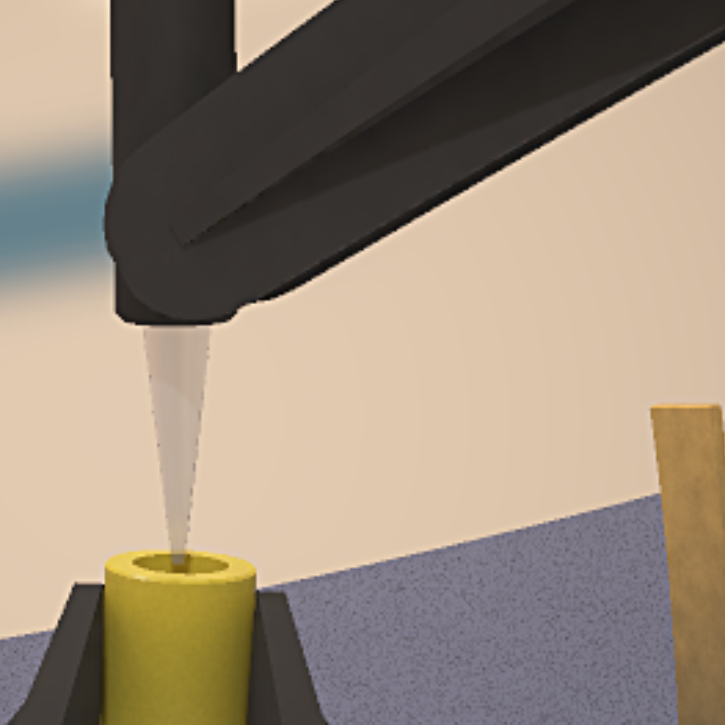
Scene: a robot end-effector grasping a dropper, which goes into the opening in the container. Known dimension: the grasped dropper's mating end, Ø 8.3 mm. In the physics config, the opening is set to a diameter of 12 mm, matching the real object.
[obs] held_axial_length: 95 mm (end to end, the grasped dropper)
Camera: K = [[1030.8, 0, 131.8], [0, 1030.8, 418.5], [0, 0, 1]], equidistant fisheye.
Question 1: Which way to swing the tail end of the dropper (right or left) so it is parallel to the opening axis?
Right

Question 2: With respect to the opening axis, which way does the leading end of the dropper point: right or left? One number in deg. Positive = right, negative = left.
+2.5

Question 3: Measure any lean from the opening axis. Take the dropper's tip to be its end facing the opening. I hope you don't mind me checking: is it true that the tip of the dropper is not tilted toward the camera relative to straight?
Yes

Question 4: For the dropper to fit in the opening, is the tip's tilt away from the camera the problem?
Yes

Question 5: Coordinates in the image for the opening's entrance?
x=180, y=563

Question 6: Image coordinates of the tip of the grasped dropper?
x=178, y=561

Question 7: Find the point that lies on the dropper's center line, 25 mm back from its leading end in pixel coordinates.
x=177, y=362

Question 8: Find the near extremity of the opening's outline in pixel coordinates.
x=180, y=573

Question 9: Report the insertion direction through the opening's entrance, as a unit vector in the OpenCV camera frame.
[-0.04, 1.00, 0.07]

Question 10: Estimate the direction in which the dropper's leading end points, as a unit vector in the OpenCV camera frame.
[0.02, 0.98, 0.22]

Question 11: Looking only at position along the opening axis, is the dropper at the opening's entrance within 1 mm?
Yes

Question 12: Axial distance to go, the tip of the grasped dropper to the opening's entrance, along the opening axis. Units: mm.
0.2 mm

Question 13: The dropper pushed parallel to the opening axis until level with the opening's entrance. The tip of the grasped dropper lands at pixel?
x=177, y=563

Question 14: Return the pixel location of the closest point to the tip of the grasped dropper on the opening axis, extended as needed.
x=181, y=561
